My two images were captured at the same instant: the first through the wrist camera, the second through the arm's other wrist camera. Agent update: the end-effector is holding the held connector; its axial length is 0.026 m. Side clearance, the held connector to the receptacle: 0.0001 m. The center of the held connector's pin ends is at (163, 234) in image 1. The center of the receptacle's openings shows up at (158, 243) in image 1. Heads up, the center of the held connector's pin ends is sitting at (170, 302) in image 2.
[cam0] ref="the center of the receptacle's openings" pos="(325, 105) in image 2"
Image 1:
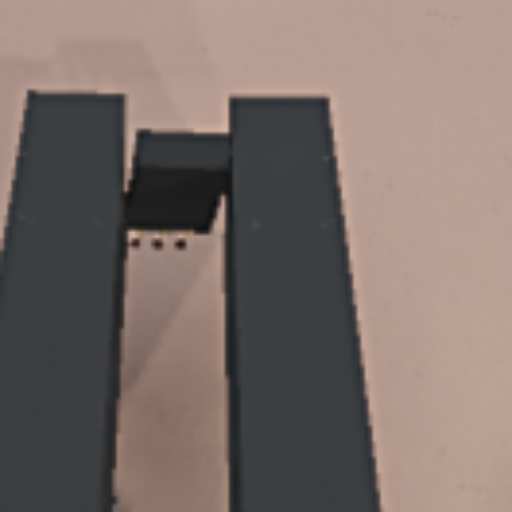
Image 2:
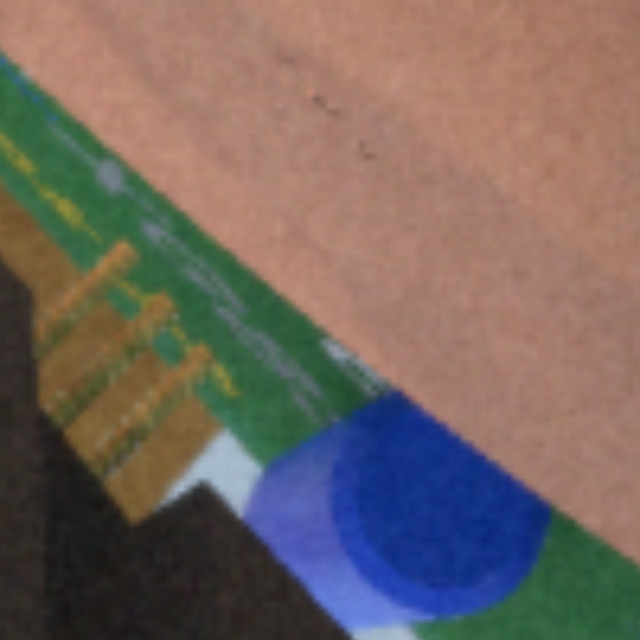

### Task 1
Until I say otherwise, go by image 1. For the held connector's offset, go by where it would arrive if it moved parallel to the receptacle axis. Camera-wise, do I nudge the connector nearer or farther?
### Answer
farther

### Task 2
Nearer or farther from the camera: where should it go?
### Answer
farther

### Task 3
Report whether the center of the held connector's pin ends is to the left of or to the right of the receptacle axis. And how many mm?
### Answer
Right, 1 mm

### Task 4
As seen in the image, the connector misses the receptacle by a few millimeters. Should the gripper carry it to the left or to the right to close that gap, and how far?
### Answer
To the left, 1 mm

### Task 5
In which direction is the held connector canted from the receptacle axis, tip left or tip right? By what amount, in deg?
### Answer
Left, 4°
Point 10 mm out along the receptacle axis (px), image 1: (157, 215)
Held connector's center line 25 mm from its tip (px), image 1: (184, 151)
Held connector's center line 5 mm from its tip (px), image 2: (69, 403)
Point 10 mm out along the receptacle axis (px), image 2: (144, 313)
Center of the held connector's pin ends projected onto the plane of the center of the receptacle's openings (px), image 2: (340, 105)
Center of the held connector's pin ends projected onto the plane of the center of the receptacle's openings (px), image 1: (163, 259)
